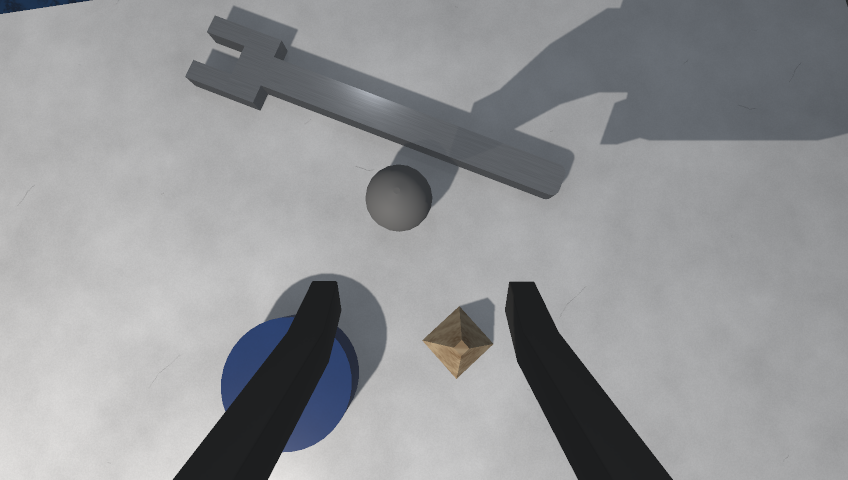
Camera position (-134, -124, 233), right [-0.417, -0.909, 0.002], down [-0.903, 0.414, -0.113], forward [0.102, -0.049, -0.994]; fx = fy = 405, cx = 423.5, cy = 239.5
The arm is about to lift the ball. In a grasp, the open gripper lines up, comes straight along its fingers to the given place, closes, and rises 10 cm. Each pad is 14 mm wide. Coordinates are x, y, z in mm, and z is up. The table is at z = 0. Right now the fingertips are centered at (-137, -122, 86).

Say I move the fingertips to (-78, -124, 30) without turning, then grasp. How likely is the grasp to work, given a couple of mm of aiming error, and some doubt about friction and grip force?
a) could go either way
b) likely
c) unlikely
a
